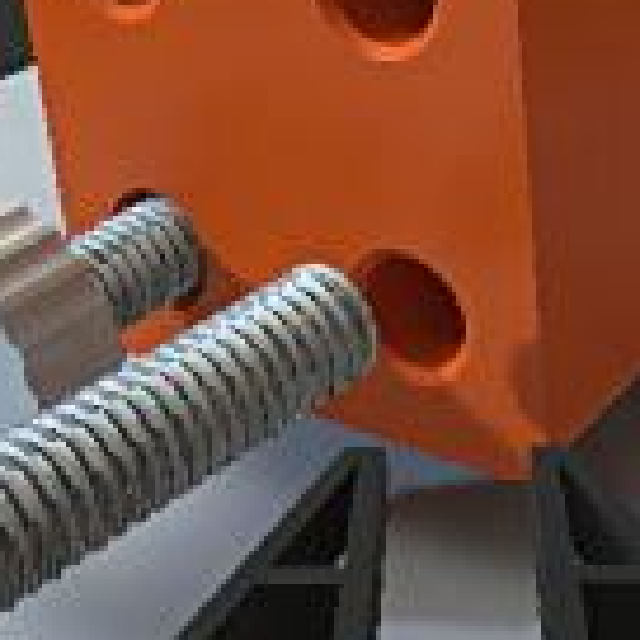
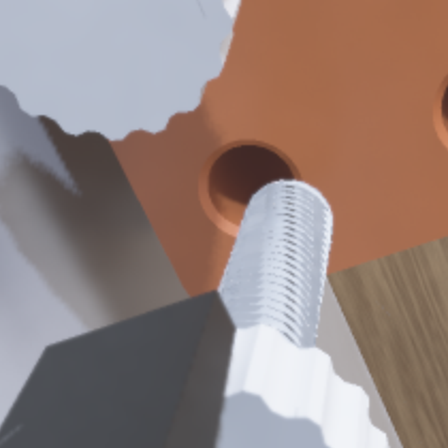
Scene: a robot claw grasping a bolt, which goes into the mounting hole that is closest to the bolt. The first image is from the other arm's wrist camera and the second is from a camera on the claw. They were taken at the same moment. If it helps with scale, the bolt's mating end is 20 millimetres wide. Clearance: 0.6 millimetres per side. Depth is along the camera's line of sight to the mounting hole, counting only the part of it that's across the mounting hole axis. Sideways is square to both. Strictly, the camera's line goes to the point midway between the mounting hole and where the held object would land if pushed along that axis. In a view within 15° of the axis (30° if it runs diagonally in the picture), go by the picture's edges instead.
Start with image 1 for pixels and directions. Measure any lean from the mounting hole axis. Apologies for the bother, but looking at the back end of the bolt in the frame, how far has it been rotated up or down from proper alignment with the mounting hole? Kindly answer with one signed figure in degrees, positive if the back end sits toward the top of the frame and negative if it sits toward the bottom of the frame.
+3°

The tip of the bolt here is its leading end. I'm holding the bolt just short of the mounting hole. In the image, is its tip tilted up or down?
Down

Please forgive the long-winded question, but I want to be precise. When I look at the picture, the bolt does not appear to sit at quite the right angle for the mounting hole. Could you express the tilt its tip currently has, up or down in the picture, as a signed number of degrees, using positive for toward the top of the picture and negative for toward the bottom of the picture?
-3°

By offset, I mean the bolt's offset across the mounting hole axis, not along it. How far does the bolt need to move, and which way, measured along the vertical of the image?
6.7 mm toward the bottom

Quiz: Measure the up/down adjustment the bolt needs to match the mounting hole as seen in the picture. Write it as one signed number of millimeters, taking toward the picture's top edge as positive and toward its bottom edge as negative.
-6.7 mm

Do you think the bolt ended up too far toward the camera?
Yes

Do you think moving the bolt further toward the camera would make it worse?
Yes

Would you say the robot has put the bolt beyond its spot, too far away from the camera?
No

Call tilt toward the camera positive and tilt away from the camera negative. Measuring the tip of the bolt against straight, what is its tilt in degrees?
+4°

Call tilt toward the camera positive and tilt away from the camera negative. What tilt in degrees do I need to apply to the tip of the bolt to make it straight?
-4°
